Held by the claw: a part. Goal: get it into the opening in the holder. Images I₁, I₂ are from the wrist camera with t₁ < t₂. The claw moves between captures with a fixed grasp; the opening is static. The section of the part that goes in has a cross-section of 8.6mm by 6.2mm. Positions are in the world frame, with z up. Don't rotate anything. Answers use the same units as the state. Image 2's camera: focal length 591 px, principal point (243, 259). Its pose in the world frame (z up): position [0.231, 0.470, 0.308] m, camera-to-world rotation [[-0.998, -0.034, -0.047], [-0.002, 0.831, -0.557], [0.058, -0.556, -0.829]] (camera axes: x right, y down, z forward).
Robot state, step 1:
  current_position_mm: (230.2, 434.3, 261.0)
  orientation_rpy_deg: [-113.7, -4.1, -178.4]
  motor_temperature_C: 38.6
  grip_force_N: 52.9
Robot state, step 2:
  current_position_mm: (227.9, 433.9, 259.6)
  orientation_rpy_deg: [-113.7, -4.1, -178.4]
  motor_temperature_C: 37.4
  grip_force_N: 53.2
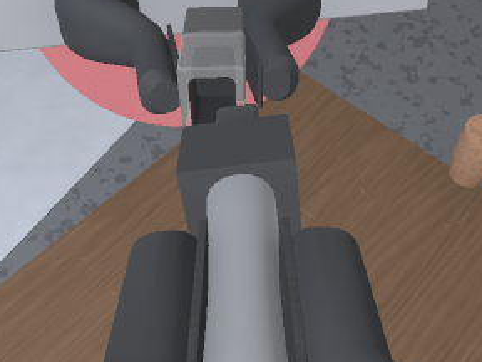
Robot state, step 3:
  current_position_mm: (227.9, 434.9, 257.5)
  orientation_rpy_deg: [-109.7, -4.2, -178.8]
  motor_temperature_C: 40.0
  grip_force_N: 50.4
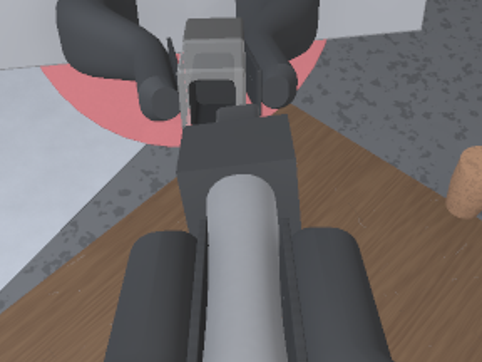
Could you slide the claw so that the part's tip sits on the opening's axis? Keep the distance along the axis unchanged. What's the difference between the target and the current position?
(4.3, 0.0, 0.0)
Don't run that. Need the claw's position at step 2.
(227.9, 433.9, 259.6)
